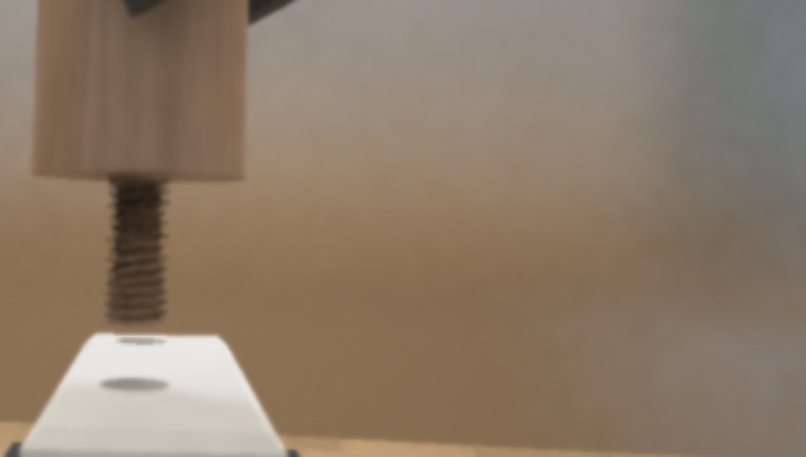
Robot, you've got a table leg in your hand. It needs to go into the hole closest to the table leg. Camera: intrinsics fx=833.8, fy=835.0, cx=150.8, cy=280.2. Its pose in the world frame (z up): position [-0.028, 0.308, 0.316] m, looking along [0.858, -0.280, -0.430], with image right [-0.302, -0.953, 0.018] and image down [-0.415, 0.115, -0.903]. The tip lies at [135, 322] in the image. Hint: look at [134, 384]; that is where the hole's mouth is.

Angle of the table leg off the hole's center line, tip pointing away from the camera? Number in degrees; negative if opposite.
0
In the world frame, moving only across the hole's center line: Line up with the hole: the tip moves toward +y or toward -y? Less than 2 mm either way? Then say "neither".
neither
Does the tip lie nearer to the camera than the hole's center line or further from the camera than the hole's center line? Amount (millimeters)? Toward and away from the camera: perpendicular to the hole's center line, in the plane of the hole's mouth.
0.0 mm
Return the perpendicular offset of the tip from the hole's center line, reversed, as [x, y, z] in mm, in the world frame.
[0.0, 0.0, 0.0]
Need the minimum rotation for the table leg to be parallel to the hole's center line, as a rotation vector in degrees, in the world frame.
[0, 0, 0]
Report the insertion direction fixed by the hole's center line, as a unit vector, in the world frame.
[-0.35, 0.12, -0.93]
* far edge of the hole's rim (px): [134, 377]
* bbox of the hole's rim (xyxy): [99, 377, 170, 391]
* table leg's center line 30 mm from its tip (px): [141, 67]
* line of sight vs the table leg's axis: 83 degrees
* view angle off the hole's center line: 79 degrees
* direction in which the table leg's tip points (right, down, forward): [-0.02, 1.00, 0.07]
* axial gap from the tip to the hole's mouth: 7.4 mm
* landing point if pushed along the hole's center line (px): [134, 384]
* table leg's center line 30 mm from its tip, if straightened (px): [141, 67]
